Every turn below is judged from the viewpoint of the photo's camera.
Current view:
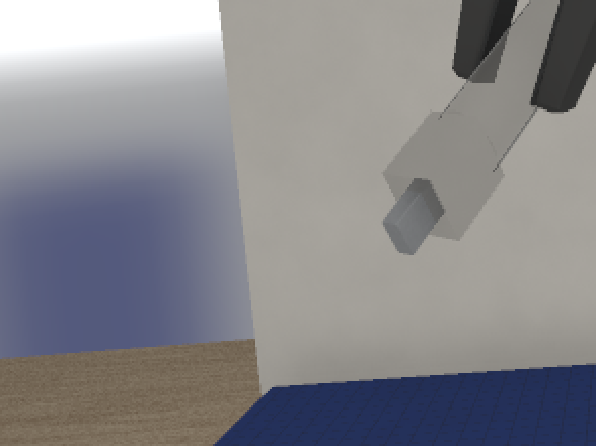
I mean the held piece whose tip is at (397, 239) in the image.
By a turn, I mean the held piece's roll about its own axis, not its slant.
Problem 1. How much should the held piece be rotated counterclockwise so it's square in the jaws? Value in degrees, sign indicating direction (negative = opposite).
-17
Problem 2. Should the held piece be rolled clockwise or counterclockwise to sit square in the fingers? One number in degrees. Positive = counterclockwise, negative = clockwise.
-17
